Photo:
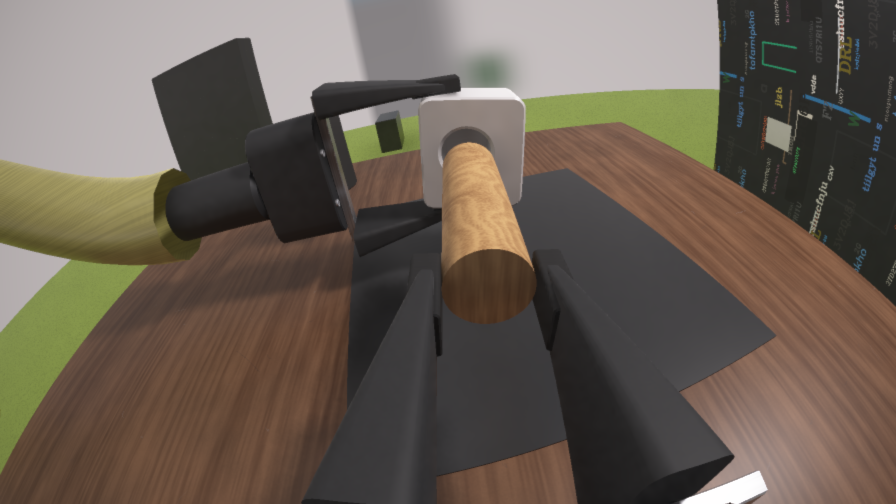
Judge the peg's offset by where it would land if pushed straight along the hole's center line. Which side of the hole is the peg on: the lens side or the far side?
the far side
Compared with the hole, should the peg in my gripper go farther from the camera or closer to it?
It should go closer to the camera.
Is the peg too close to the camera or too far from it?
Too far
